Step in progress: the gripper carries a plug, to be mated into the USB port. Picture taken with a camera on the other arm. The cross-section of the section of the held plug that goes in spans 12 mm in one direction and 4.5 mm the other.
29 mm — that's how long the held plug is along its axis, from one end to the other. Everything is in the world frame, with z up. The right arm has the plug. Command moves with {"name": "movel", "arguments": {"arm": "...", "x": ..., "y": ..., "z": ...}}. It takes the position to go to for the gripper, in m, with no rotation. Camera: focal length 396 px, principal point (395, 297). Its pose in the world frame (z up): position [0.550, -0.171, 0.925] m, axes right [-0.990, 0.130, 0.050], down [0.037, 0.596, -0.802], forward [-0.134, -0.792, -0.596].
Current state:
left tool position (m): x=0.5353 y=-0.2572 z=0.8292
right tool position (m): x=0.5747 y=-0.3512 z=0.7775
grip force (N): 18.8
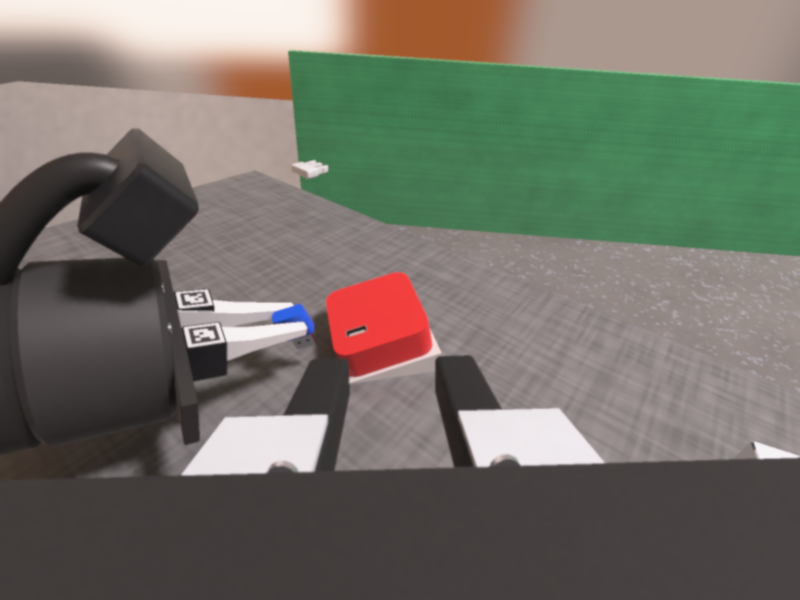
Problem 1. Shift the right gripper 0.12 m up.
{"name": "movel", "arguments": {"arm": "right", "x": 0.5747, "y": -0.3512, "z": 0.8975}}
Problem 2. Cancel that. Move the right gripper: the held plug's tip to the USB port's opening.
{"name": "movel", "arguments": {"arm": "right", "x": 0.5446, "y": -0.3548, "z": 0.7832}}
